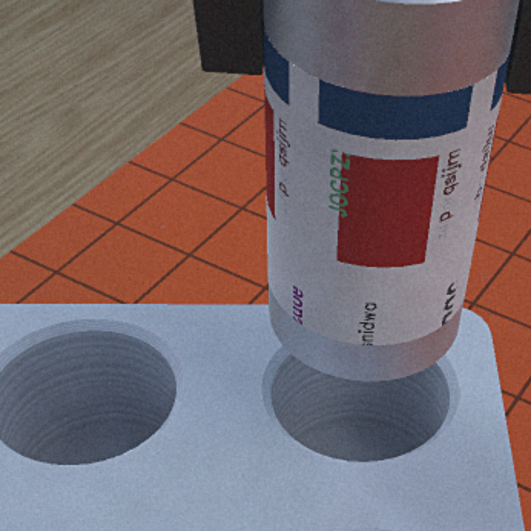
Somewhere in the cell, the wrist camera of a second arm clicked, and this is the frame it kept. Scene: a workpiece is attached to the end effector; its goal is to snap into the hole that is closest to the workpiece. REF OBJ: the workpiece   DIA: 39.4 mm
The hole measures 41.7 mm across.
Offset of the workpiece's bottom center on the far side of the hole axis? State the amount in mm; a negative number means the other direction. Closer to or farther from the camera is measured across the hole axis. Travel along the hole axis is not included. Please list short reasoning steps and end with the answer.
Bottom at [364, 317], hole at [361, 386]
Gap along the axis ≈ 26.6 mm
Pushed straight in, it lands at [360, 404]
Its miss has a component of 17.9 px towards the camera
Scale that way ≈ 3.19 px/mm
Offset = 17.9 / 3.19 = 5.6 mm
Answer: -5.6

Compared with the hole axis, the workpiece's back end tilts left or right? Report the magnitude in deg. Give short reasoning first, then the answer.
Bottom at [364, 317]
50 mm back along its center line: [382, 103]
If it were straight, that would be at [373, 99]
The difference has a component of 9.3 px right
At about 5.9 px/mm, that's 9.3 / 5.9 = 1.6 mm
Its back end leans asin(1.6 / 50) = 2° that way, so its bottom points left
Answer: right, 2°

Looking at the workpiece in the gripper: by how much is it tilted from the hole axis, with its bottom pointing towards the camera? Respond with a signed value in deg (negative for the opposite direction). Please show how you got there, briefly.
If it were straight, the workpiece would be seen about 47° from end-on
It's seen about 46° from end-on
Its back end leans 47 - 46 = 1° towards the camera, so its bottom points away from the camera
Answer: -1

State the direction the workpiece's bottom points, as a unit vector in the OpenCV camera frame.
[-0.09, 0.61, 0.78]
